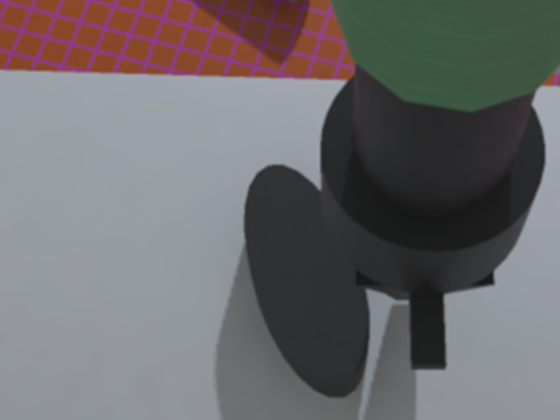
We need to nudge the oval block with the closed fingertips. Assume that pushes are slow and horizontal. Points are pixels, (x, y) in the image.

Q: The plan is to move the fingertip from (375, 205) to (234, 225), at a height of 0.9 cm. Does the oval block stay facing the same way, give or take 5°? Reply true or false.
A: false
